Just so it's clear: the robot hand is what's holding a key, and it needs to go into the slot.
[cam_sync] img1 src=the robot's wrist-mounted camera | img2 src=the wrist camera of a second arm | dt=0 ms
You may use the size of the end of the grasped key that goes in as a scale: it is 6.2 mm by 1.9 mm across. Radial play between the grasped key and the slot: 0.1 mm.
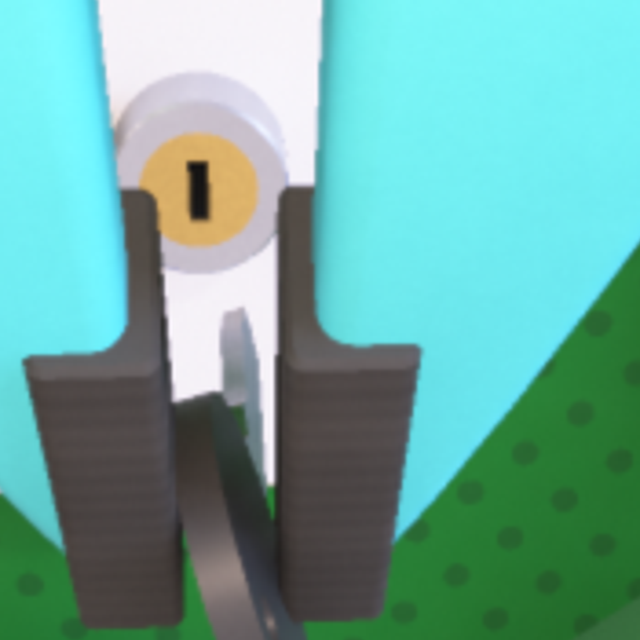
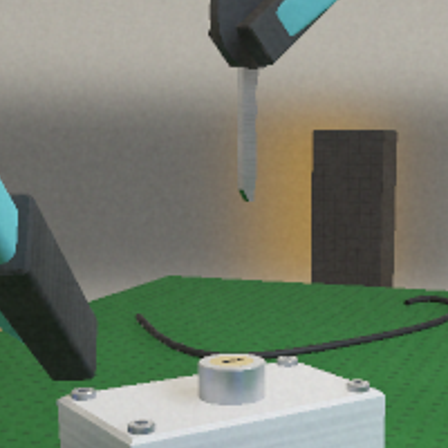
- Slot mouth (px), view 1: (198, 190)
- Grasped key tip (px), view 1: (236, 319)
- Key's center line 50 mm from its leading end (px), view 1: (248, 609)
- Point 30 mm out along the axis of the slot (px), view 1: (200, 305)
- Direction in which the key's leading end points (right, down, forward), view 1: [-0.06, -0.50, 0.86]
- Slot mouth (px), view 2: (231, 361)
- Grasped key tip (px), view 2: (248, 200)
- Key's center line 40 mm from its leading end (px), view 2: (248, 40)
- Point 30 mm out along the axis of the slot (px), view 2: (229, 251)
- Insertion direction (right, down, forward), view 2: [-0.01, 0.97, 0.26]
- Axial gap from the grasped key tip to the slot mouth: 43.3 mm
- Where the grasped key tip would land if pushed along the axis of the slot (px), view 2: (250, 361)
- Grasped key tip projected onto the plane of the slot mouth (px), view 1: (228, 149)

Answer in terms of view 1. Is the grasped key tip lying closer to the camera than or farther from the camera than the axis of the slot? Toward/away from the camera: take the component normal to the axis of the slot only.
Closer

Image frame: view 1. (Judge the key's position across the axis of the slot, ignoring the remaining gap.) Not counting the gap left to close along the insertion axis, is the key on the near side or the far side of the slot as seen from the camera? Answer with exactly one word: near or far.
near

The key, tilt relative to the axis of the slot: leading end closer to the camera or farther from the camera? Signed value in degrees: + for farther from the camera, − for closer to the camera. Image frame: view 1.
1

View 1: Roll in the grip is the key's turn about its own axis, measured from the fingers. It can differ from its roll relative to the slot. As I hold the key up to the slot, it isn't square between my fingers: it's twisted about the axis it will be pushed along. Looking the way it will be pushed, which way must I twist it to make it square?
Clockwise

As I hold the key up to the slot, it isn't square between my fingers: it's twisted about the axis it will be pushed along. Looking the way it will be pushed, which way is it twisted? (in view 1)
Counterclockwise

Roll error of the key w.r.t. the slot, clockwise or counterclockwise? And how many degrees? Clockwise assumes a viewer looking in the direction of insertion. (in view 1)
Counterclockwise, 16°

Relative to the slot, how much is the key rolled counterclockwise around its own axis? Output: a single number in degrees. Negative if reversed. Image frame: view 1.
16

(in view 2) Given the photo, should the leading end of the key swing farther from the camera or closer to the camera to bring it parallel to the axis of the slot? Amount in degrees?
Farther, 1°

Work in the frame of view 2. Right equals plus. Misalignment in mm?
5.2 mm

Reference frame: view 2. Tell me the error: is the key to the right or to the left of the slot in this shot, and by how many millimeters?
To the right, 5.2 millimeters
